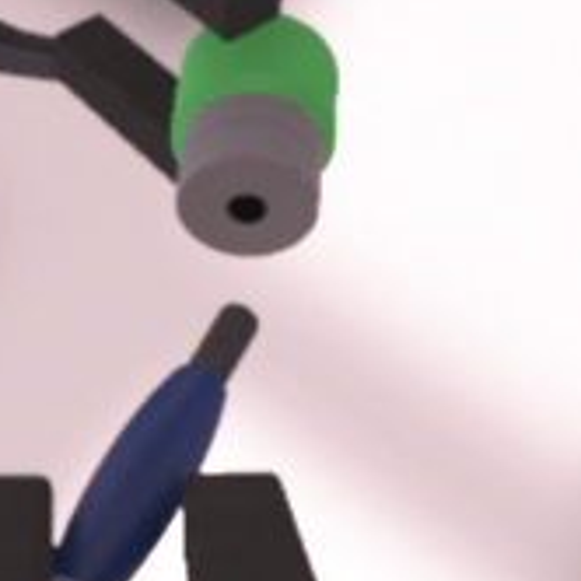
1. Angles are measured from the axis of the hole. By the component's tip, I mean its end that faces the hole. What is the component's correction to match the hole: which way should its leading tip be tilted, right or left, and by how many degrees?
Left, 20 degrees
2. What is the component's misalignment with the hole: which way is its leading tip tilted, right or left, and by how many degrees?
Right, 20 degrees
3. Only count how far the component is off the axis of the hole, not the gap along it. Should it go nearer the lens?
No
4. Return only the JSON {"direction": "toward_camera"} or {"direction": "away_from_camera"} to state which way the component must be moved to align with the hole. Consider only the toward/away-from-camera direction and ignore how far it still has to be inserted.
{"direction": "away_from_camera"}
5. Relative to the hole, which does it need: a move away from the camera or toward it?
away
